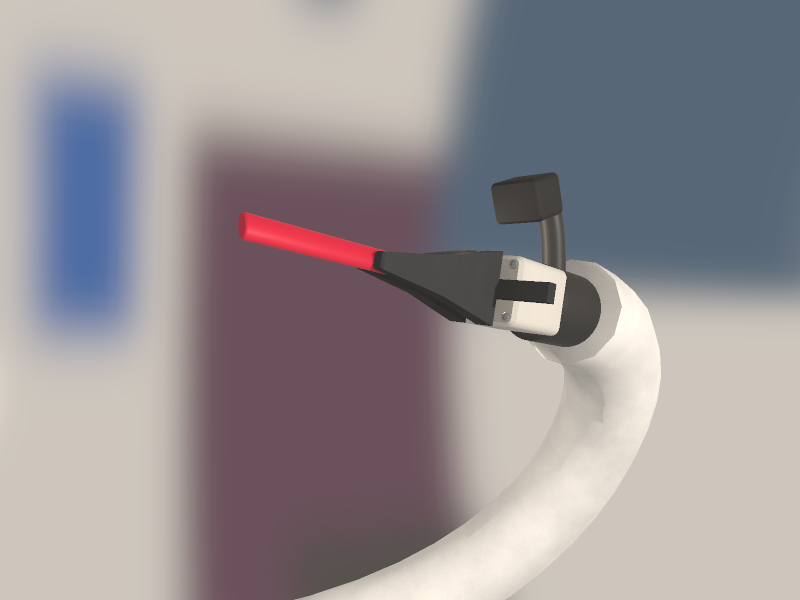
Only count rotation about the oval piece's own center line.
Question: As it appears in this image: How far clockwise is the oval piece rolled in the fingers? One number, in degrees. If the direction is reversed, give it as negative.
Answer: -21
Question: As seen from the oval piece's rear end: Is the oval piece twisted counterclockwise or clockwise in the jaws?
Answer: clockwise
